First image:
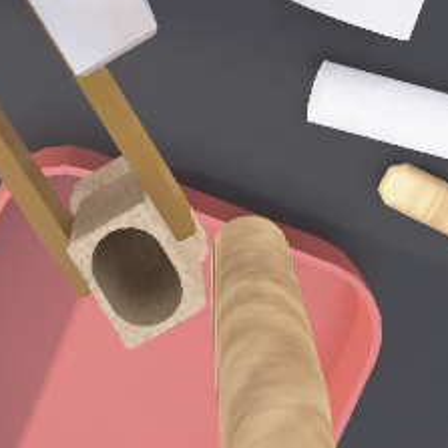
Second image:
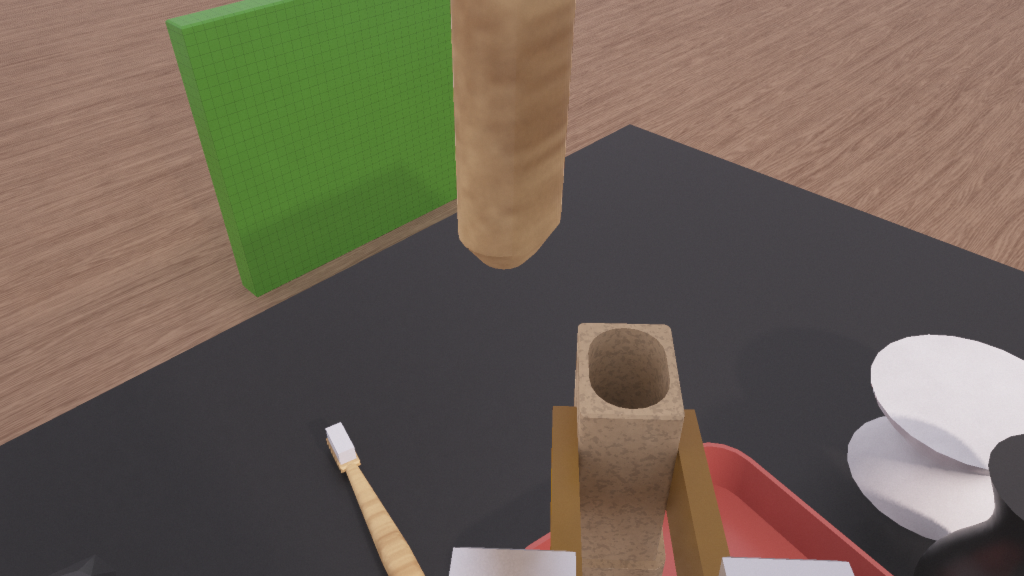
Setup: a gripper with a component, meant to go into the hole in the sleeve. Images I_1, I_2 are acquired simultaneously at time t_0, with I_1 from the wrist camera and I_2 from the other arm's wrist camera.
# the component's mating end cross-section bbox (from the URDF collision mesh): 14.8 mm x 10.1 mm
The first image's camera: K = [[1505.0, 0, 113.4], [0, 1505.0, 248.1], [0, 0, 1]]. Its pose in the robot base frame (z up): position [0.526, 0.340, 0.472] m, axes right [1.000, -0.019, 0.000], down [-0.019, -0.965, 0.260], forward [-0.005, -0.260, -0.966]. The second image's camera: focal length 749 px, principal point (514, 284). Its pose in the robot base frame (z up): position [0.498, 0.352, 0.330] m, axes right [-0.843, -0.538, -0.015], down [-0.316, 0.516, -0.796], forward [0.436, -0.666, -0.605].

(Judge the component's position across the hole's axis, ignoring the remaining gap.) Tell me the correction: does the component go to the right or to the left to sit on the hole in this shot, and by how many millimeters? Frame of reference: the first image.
To the left, 15.2 millimeters
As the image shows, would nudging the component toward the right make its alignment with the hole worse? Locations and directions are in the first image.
Yes
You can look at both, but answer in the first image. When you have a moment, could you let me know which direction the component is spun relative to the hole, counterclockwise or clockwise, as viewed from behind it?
Clockwise
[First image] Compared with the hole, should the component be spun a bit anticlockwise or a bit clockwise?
anticlockwise
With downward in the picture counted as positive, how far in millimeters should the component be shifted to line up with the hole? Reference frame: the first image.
+7.1 mm
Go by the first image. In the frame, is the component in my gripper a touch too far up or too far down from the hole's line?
up
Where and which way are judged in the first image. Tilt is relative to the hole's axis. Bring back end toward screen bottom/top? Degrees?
Toward screen top, 2°
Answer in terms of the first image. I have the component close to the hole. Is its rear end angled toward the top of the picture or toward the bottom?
Bottom
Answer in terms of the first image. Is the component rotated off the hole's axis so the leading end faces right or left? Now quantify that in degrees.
right, 1°
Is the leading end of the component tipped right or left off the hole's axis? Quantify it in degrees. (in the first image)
right, 1°
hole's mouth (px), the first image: (136, 277)
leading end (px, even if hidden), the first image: (247, 261)
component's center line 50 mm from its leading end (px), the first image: (268, 388)
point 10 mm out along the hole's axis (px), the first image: (136, 294)
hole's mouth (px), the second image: (628, 366)
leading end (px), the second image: (509, 249)
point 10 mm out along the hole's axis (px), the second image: (634, 314)
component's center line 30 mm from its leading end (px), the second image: (514, 17)
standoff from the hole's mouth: 19.3 mm
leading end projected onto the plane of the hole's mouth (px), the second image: (512, 354)
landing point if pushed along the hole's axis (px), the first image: (239, 231)
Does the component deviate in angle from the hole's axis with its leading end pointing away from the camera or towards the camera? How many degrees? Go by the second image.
towards, 1°
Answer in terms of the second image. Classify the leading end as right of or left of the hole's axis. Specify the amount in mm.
left, 16.8 mm
